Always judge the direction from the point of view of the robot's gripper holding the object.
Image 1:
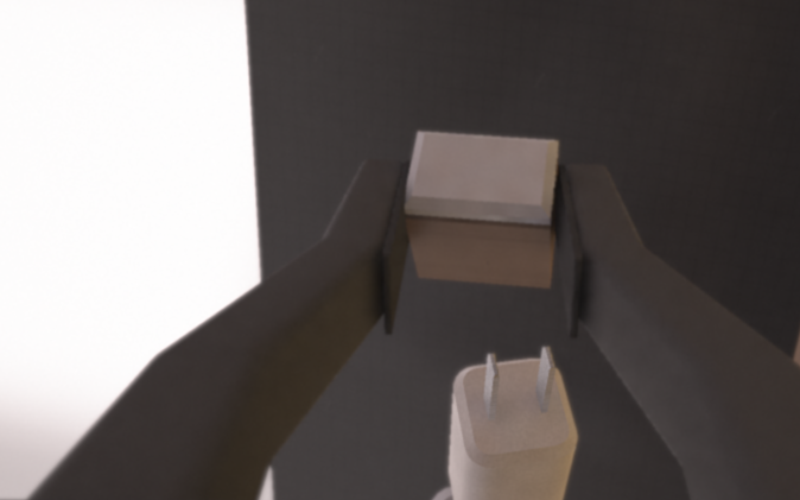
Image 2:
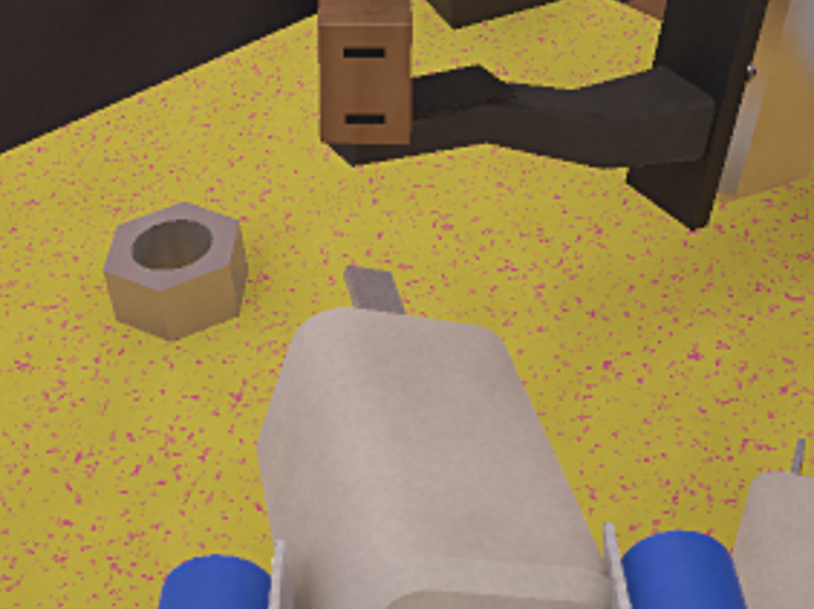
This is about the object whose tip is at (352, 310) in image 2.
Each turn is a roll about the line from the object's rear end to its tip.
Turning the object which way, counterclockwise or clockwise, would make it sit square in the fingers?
Counterclockwise

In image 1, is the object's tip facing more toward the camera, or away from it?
Toward
